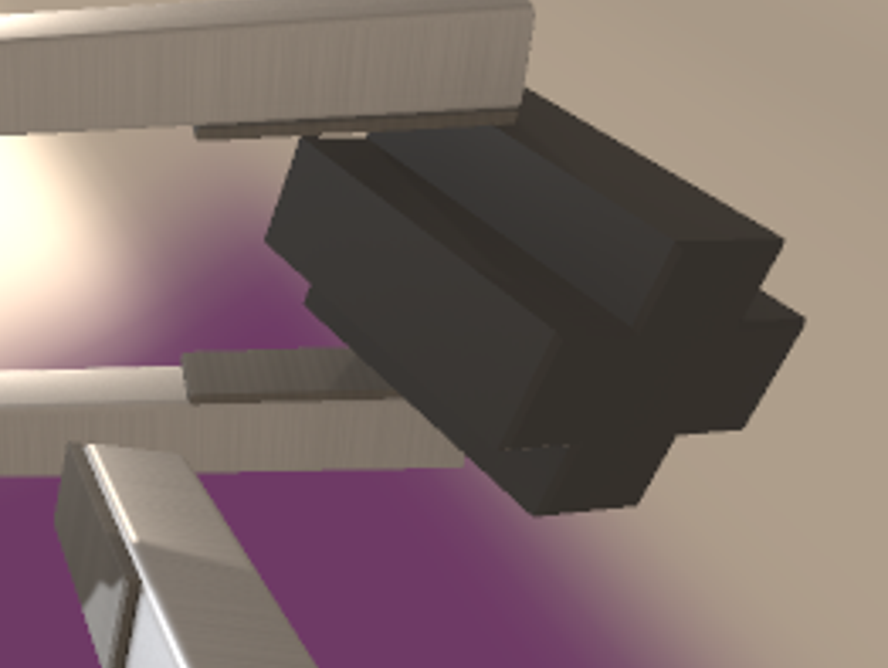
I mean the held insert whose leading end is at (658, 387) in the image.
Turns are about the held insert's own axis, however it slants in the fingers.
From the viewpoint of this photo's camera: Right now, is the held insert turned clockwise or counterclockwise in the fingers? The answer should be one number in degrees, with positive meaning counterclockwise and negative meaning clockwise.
-15

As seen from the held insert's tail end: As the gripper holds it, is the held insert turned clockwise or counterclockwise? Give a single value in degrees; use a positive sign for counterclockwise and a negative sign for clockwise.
15

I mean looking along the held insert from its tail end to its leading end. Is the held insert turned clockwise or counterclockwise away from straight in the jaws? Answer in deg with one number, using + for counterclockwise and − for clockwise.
15

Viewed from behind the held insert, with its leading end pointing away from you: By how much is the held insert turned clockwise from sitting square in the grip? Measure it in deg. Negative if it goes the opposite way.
-15
